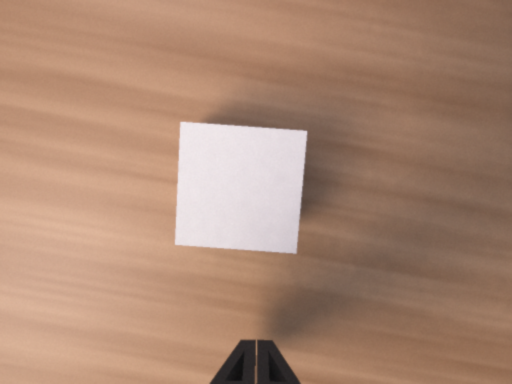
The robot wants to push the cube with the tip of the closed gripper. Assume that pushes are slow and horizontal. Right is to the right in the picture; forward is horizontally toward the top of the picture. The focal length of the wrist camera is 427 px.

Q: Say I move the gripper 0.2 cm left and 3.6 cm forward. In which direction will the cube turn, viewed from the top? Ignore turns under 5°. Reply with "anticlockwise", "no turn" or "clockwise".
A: no turn

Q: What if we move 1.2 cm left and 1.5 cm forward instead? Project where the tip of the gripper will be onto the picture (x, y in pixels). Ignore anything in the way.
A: (206, 302)
